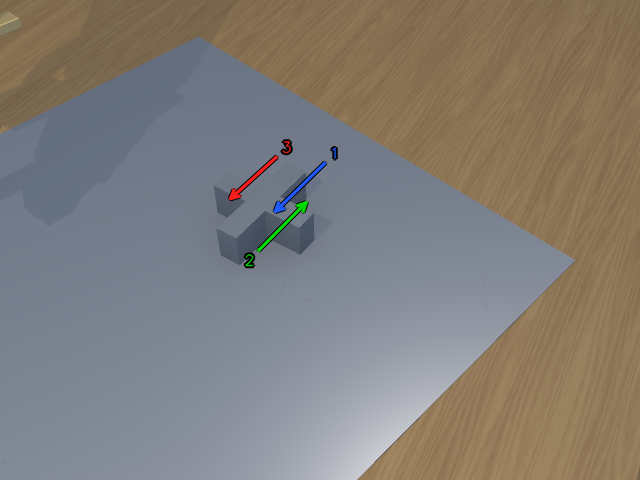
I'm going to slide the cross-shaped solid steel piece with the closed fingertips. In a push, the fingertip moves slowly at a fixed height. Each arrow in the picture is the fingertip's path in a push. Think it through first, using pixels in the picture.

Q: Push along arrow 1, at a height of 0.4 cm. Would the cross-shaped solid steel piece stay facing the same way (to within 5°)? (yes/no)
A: Center of mass: (263, 212)
Path: (324, 163) to (275, 211)
The line of the push goes through the center of mass.
That leaves almost no lever to turn it.
Answer: yes
